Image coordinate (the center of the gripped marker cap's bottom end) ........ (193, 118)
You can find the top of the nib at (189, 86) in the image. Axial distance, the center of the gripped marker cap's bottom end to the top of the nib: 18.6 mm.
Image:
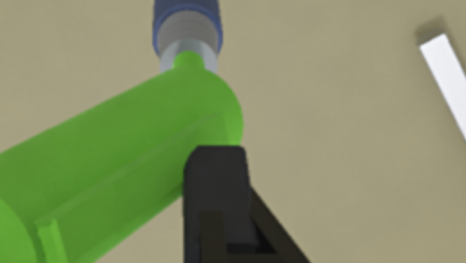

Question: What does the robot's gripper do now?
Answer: Tilt the gripped marker cap's back end 25° right and 9° farther from the camera, pivoting on its leading end. Move the gripped marker cap 0.25 cm farther from the camera. Then push it straight on.
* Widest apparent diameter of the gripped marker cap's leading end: 110 px
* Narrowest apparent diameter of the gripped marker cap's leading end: 95 px
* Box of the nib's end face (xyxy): [179, 76, 199, 95]
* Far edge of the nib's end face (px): (189, 95)
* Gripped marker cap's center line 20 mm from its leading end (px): (128, 159)
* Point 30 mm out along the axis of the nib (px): (192, 170)
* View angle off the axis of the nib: 22°
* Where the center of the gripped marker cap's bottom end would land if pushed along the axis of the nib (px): (191, 71)
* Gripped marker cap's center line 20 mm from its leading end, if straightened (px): (196, 183)
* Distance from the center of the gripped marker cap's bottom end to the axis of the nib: 0.26 cm
